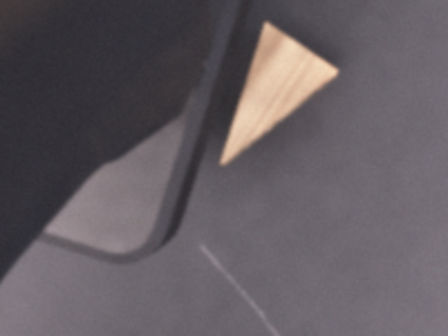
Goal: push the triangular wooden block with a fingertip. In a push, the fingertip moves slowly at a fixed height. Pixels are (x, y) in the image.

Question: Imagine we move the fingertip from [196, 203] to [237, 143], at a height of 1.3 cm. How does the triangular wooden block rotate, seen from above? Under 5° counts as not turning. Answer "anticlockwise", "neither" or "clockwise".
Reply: neither
